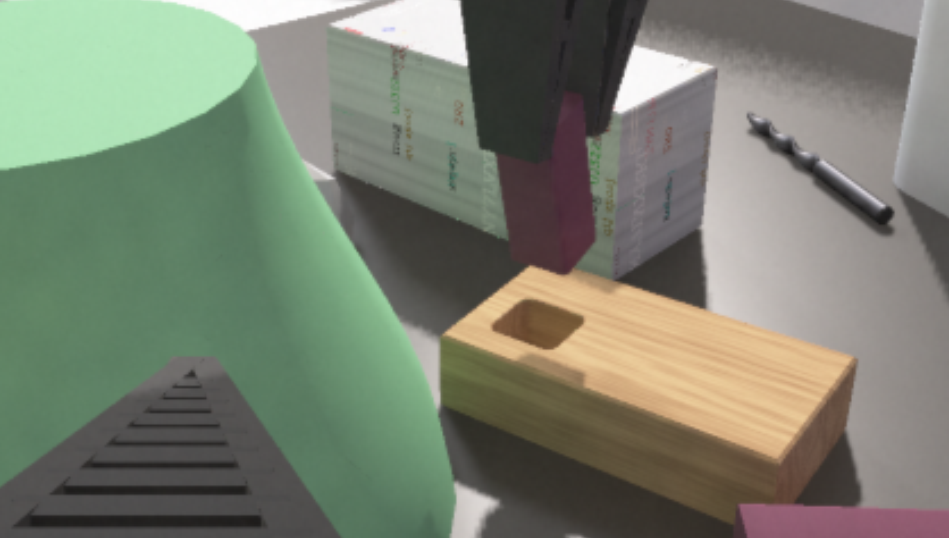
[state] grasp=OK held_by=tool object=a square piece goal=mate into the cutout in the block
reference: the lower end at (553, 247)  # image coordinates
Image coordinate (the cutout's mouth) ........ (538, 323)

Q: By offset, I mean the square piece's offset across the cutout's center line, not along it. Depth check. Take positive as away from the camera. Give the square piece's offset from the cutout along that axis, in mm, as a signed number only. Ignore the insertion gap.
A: +2.8
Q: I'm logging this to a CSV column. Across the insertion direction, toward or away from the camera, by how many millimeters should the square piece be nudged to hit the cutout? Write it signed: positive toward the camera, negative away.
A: 2.8
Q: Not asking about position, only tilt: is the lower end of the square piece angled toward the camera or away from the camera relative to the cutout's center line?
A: away
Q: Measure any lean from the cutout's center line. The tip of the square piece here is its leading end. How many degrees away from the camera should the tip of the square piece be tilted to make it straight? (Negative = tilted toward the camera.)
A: -13°
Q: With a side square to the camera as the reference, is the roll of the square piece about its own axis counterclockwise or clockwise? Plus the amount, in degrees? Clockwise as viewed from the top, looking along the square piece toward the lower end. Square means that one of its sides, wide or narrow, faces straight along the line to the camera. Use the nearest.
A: 35° clockwise
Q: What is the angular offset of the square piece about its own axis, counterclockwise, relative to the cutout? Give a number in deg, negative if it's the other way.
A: 0
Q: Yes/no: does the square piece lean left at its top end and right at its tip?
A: yes
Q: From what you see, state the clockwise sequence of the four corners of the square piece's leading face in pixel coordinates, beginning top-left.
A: (541, 219), (599, 236), (566, 277), (508, 258)
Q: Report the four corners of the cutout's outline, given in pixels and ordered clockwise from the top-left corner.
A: (486, 328), (525, 296), (589, 318), (551, 351)
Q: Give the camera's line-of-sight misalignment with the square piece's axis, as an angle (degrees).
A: 49
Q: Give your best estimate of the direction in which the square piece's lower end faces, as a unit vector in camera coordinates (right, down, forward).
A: [0.19, 0.76, 0.62]
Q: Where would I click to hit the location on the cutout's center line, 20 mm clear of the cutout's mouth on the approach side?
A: (541, 228)
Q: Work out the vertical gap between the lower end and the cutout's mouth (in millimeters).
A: 14.7
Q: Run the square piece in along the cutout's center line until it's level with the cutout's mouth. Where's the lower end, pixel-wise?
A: (551, 315)
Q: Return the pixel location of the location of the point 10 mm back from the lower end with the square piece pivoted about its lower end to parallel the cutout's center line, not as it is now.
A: (555, 198)
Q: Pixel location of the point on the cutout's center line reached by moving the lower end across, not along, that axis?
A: (540, 254)
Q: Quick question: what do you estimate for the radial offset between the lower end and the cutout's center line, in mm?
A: 3.7
